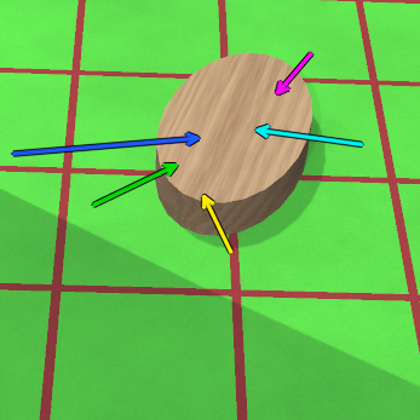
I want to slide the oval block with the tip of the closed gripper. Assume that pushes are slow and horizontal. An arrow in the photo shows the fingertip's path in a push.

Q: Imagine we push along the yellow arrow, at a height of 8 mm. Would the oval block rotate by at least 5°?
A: Yes
